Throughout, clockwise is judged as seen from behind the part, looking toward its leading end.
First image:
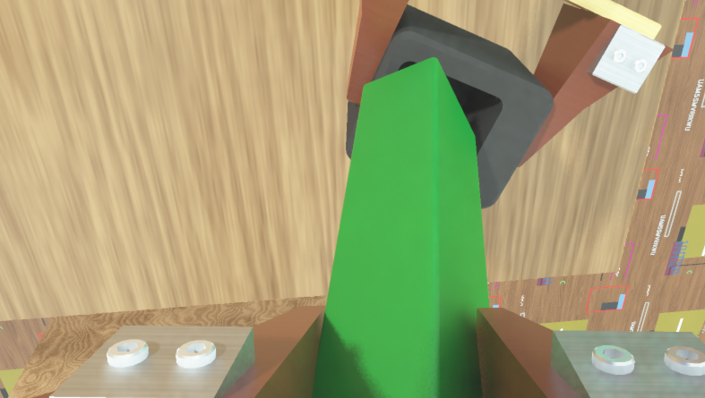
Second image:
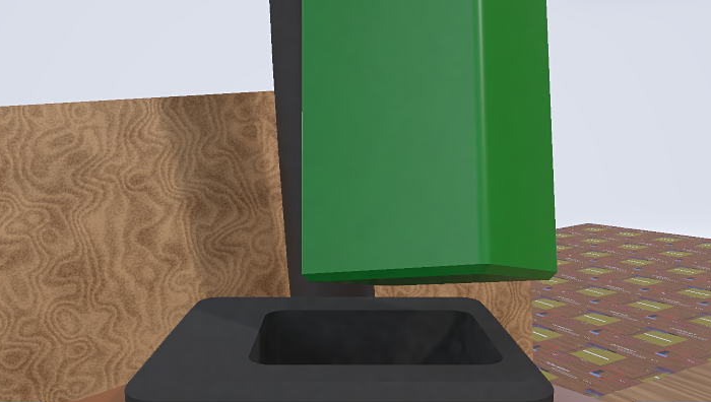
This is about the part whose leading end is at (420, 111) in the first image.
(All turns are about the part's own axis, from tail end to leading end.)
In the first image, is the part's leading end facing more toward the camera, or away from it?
Away
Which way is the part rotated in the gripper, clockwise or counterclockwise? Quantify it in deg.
Counterclockwise, 25°
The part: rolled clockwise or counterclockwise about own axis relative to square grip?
Counterclockwise
